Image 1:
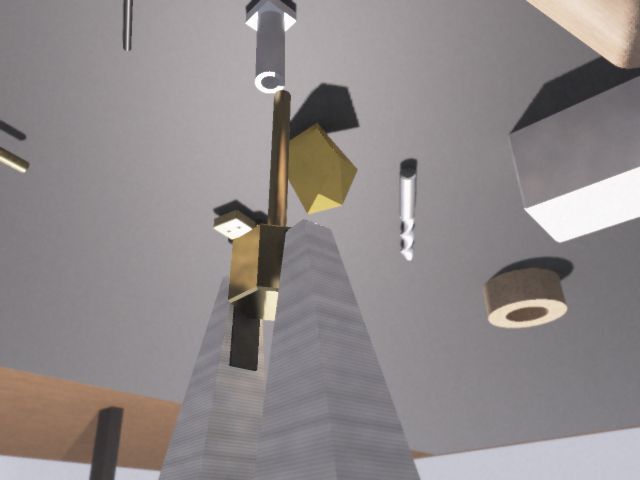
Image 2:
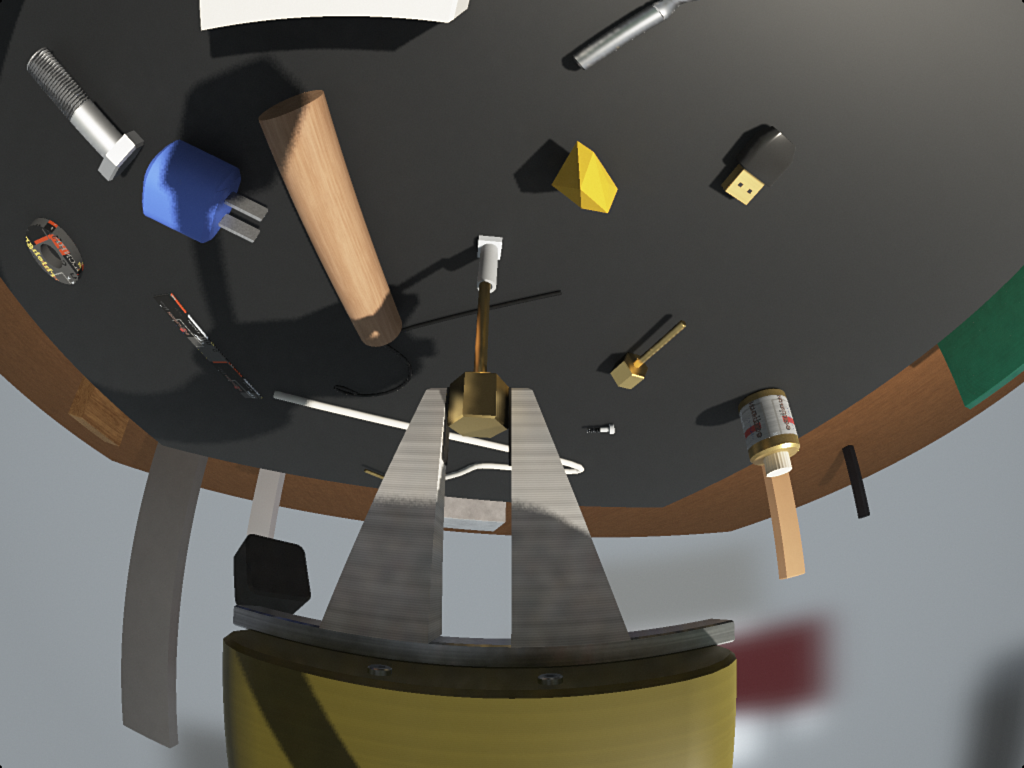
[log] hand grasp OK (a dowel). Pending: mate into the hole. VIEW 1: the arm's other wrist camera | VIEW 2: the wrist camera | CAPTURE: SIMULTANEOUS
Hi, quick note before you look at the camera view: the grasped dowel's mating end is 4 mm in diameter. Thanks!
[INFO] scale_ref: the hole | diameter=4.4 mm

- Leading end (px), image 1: (282, 94)
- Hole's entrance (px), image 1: (270, 82)
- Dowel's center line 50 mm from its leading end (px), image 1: (274, 285)
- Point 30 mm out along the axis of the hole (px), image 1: (268, 187)
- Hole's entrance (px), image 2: (486, 286)
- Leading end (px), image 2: (484, 284)
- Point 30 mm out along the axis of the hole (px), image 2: (481, 353)
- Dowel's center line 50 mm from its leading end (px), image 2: (478, 413)
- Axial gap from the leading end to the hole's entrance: 2.2 mm
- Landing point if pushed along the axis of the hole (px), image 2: (485, 280)
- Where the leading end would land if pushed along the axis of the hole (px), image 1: (282, 87)
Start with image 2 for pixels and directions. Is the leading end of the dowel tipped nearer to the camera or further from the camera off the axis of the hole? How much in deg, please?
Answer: Nearer, 1°
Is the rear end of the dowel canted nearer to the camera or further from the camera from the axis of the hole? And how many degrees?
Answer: Further, 1°
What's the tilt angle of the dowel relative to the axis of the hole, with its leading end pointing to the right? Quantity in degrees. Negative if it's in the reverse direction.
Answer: -1
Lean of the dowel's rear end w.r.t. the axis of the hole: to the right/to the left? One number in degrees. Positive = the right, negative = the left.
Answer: +1
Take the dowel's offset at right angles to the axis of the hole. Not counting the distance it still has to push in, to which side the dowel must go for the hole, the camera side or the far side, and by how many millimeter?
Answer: To the far side, 3.3 mm.
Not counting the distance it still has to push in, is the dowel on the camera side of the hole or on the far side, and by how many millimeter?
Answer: On the camera side, 3.3 mm.
